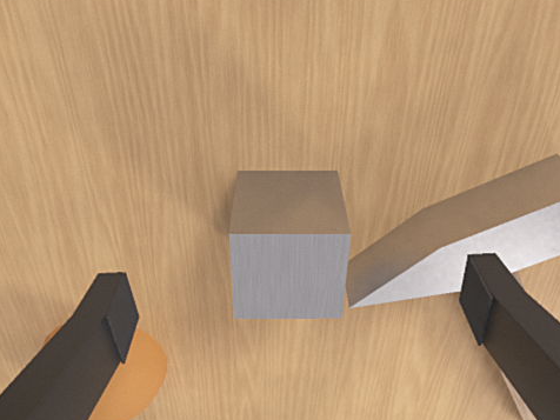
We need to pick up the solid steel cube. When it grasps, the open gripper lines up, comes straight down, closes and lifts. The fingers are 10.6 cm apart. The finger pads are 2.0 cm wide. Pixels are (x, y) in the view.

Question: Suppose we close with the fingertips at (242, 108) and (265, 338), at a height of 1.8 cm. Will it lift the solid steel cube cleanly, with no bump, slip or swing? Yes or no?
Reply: Yes
